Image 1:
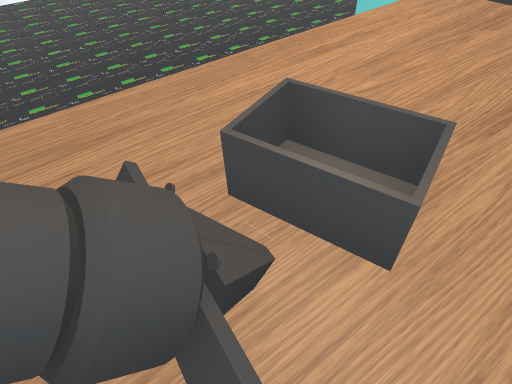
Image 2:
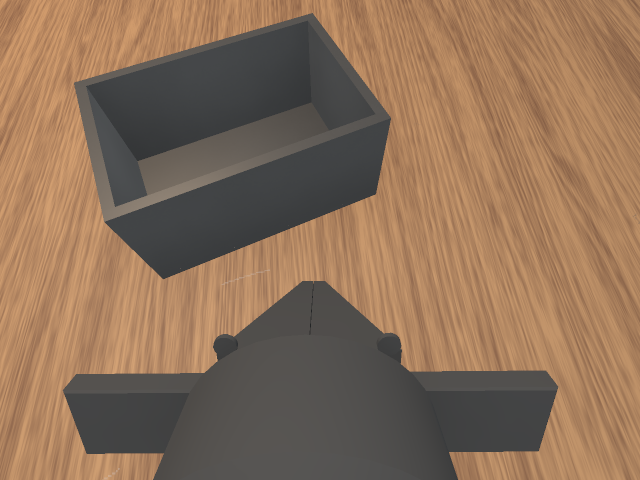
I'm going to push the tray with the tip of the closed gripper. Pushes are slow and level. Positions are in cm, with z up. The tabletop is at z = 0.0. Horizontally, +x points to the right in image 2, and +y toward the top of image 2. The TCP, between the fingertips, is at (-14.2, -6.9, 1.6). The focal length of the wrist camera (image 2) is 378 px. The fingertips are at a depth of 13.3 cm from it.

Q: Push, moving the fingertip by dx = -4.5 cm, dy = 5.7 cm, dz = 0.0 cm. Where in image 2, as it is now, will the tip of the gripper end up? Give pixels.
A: (209, 174)

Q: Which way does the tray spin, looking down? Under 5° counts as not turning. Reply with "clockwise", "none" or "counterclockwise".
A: clockwise
